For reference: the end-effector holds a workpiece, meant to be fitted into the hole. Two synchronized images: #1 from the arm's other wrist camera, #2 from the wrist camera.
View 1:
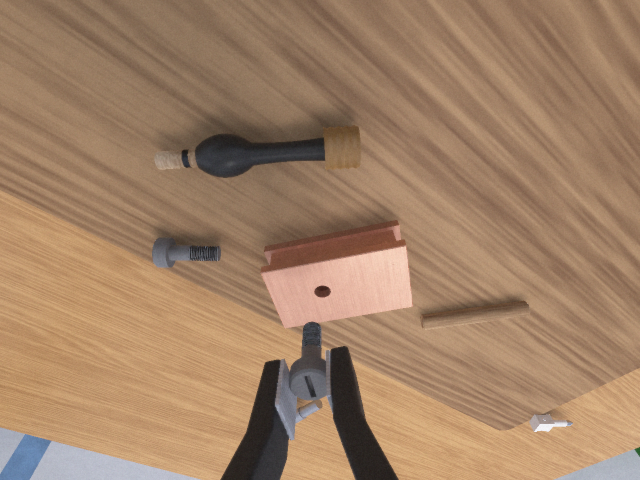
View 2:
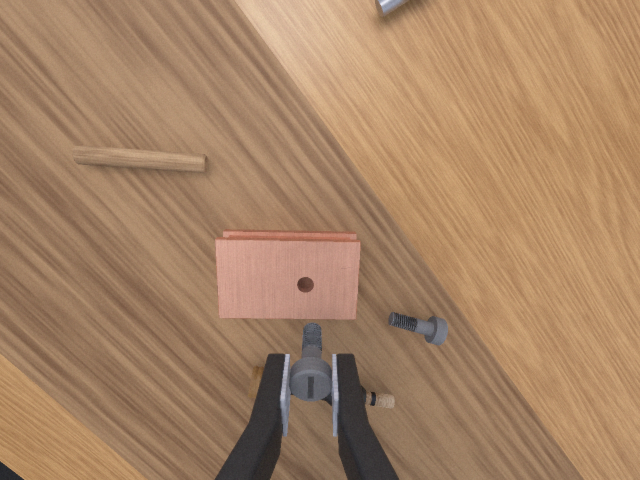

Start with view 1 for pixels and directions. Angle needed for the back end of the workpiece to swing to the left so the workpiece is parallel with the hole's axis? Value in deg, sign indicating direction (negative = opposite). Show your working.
Tip at (312,328)
30 mm back along its center line: (310,384)
If it were straight, that would be at (312,394)
The difference has a component of 1.6 px to the left
At about 2.84 px/mm, that's 1.6 / 2.84 = 0.6 mm
Its back end leans asin(0.6 / 30) = 1° that way, so its tip points to the right
Answer: -1

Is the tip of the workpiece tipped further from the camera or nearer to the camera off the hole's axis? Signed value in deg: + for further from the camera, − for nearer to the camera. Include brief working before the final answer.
If it were straight, the workpiece would be seen about 50° from end-on
It's seen about 39° from end-on
Its back end leans 50 - 39 = 11° nearer to the camera, so its tip points further from the camera
Answer: 11

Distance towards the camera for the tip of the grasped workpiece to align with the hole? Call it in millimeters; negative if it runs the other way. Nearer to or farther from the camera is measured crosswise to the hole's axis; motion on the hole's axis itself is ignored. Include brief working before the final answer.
View 1: tip at (312,328), hole at (322,291)
View 2: tip at (312,329), hole at (305,284)
Let g be the gap along the axis, d the offset away from view 1's camera, and s the offset to the right in view 1
s ≈ -5.1 mm
In view 1 it looks 15.3 mm out along the axis: 0.7 g + 0.72 d + 0.01 s = 15.3
In view 2 it looks 18.7 mm out along the axis: 0.38 g - 0.91 d - 0.18 s = 18.7
Solving: g = 29.4 mm, d = -7.3 mm
Answer: -7.3
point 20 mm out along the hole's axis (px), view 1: (323,322)
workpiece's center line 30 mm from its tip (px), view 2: (310,385)
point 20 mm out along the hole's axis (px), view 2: (304,302)
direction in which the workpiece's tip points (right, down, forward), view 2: [0.00, -0.43, 0.90]
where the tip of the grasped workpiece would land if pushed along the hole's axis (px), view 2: (312,300)
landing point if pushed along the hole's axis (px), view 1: (312,281)

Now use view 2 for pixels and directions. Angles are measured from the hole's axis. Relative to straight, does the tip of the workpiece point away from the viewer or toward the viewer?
toward
